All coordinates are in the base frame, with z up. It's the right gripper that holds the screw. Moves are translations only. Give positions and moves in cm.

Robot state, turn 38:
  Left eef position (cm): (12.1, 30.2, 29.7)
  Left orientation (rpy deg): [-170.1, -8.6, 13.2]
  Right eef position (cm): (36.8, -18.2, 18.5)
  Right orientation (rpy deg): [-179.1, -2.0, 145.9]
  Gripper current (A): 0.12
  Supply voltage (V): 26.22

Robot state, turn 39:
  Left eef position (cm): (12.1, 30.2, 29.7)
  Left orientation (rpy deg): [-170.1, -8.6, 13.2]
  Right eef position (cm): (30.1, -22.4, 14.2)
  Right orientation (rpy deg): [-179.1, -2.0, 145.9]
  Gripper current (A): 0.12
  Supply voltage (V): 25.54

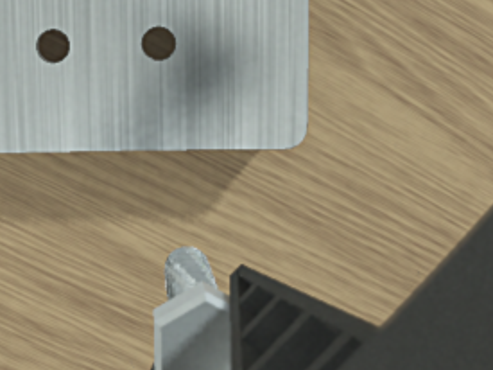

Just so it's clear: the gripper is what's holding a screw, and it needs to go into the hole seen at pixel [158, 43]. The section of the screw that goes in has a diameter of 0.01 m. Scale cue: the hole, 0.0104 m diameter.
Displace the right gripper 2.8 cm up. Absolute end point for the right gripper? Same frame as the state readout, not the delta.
(30.1, -22.4, 17.0)
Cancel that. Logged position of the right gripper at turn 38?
(36.8, -18.2, 18.5)
